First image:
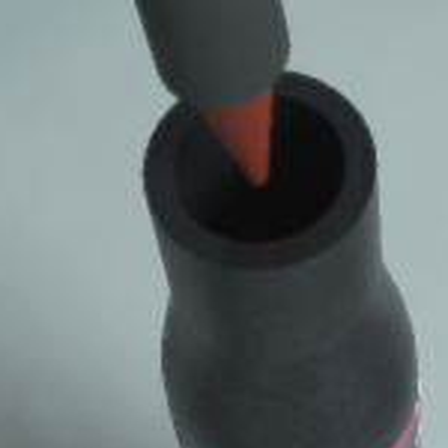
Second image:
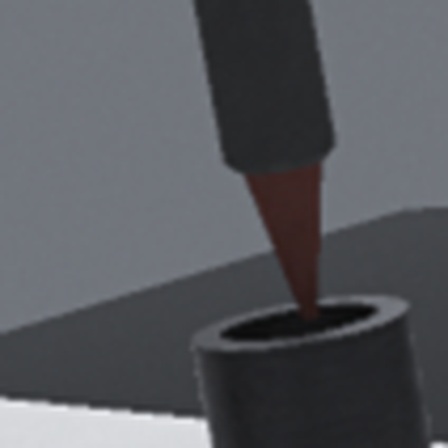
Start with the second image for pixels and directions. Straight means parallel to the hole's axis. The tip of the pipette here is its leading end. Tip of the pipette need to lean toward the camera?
Yes
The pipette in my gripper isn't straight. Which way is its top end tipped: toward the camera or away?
Toward the camera.
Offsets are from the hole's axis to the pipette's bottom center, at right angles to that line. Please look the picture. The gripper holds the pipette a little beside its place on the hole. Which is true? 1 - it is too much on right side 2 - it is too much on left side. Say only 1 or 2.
1
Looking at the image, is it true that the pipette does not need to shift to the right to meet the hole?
Yes
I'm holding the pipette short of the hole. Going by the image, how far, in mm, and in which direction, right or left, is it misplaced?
1.1 mm, right
